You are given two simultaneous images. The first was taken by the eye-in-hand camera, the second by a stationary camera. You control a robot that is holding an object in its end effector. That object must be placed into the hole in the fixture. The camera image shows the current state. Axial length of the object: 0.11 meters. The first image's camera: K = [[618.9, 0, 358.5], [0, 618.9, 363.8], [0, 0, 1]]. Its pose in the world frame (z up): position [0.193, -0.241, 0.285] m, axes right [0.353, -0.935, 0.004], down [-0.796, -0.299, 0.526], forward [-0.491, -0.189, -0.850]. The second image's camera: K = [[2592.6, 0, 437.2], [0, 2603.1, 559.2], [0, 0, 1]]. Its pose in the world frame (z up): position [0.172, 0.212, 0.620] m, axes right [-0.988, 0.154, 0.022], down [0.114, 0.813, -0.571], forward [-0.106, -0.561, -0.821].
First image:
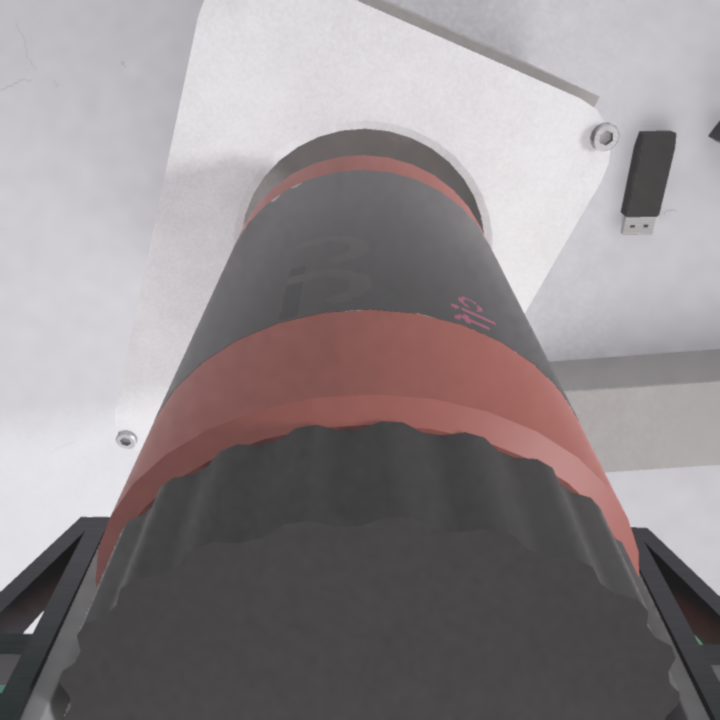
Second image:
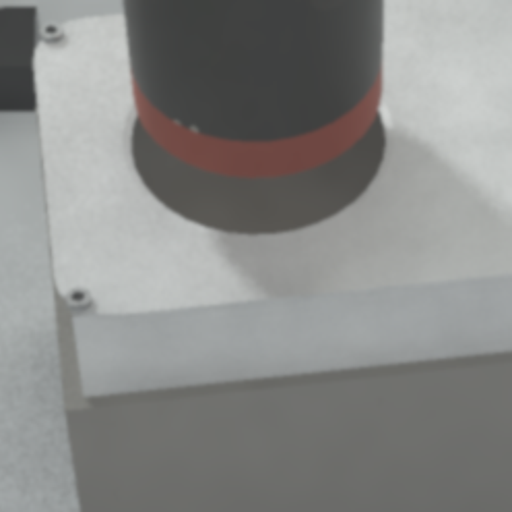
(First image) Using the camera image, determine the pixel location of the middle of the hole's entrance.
(363, 257)

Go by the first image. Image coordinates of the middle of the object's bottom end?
(361, 283)

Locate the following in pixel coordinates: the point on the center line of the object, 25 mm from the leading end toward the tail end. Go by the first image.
(362, 331)

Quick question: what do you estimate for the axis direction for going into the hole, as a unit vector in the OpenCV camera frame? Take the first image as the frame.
[0.00, -0.53, 0.85]

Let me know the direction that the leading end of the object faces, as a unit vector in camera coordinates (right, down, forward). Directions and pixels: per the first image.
[0.00, -0.53, 0.85]

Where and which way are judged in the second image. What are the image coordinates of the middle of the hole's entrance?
(258, 136)

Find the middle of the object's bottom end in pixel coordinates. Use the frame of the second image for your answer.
(258, 91)

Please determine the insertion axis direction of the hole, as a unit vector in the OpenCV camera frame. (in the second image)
[-0.02, 0.57, 0.82]

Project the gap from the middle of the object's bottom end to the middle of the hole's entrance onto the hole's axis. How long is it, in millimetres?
16.9 mm

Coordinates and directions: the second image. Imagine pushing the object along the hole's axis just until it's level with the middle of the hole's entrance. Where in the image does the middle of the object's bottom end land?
(260, 137)

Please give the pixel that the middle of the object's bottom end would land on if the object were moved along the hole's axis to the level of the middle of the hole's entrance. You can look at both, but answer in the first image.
(361, 258)

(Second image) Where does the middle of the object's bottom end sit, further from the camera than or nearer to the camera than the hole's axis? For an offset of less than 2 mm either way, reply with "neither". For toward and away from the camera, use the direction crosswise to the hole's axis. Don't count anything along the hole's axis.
neither

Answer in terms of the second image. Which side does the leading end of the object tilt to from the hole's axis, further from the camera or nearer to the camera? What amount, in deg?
0°

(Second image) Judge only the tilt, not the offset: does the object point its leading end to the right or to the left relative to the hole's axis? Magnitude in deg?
0°
